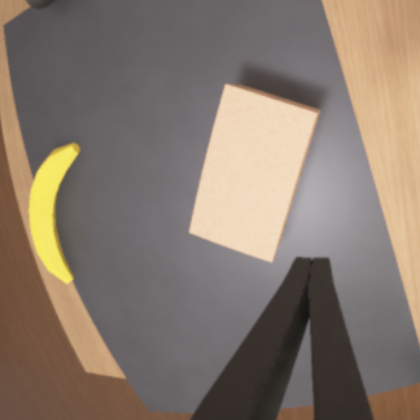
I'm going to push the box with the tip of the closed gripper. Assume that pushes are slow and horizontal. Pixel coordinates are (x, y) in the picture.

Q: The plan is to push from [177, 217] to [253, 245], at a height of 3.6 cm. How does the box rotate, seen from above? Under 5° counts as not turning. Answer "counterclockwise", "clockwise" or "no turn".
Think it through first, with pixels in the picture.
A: In the picture, it goes mostly right.
The center of mass is at [253, 171]. Projected to the push's height, it's at [250, 175].
The push's line passes below the center of mass.
Pushing right, below the center of mass, turns it counterclockwise.
Answer: counterclockwise
